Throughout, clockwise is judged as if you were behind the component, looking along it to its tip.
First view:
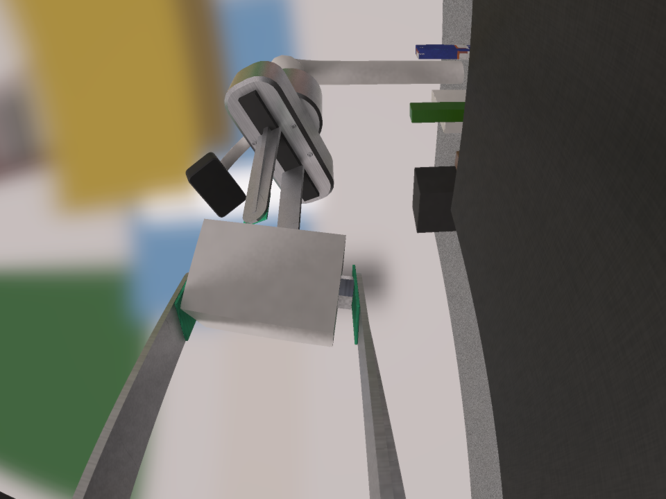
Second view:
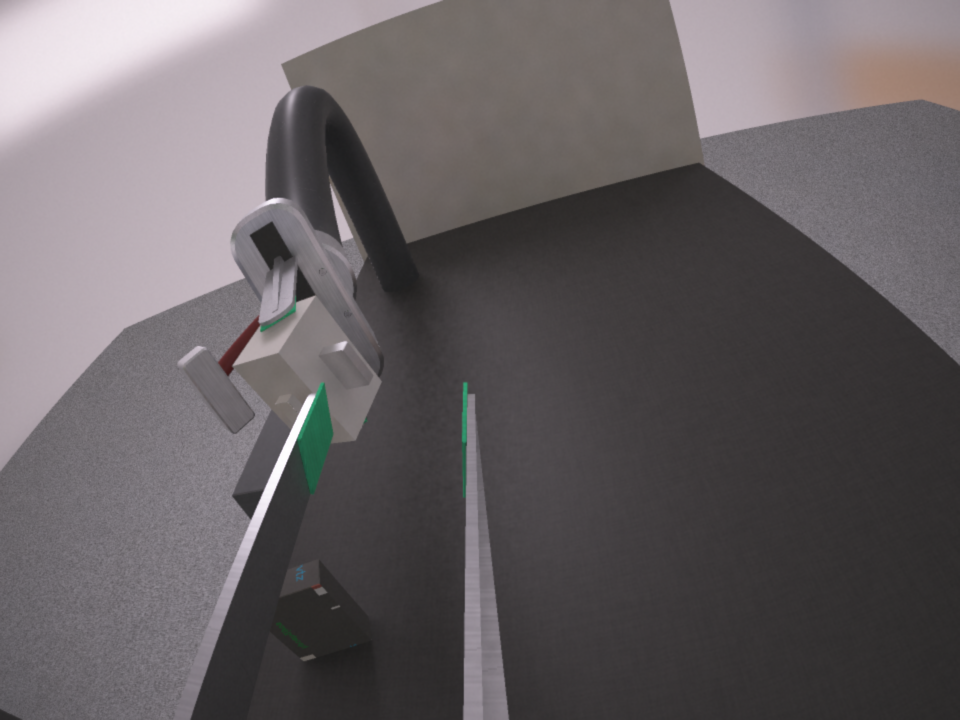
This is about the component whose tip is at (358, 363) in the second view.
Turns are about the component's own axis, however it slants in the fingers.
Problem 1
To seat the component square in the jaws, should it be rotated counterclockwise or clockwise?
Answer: counterclockwise
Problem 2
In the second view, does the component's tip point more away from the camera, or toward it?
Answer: toward
